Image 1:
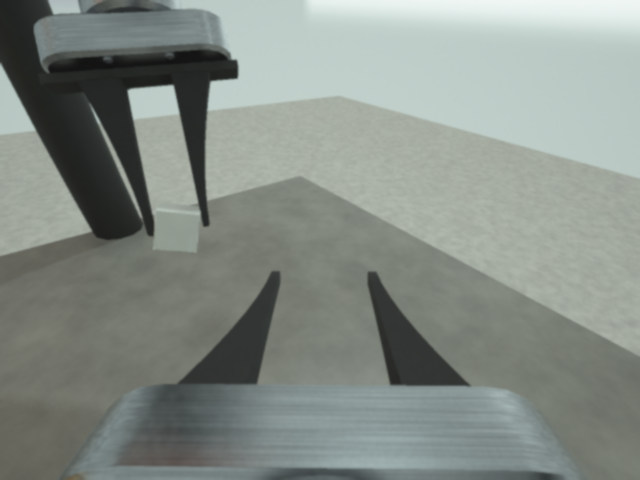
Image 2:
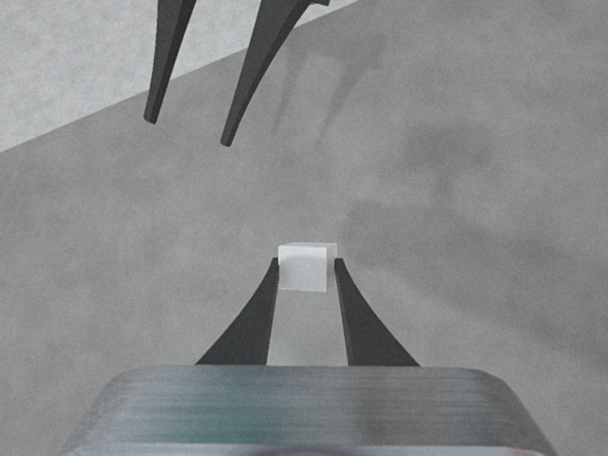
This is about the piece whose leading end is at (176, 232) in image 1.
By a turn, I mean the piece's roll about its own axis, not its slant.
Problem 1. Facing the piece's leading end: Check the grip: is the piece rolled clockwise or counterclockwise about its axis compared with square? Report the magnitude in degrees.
clockwise, 17°
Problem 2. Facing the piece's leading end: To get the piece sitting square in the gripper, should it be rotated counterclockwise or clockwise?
counterclockwise
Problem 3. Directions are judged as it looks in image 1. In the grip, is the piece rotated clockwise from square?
yes
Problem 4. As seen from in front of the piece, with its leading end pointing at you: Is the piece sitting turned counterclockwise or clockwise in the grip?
clockwise
